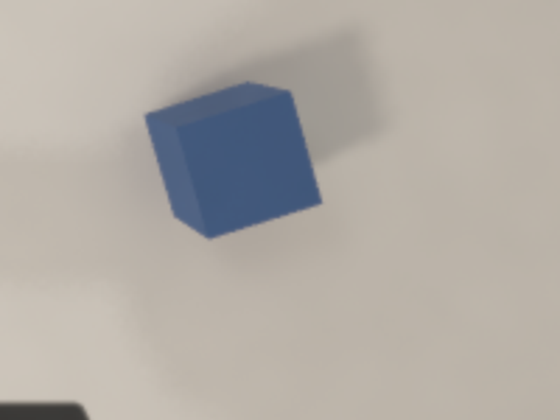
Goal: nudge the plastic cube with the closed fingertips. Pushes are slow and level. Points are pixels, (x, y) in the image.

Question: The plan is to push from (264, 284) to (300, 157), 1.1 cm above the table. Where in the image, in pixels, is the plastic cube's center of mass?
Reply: (229, 157)

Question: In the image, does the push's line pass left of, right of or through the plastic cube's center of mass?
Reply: Right of it

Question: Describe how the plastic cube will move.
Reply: It slides, and turns counterclockwise by about 40° (seen from above).
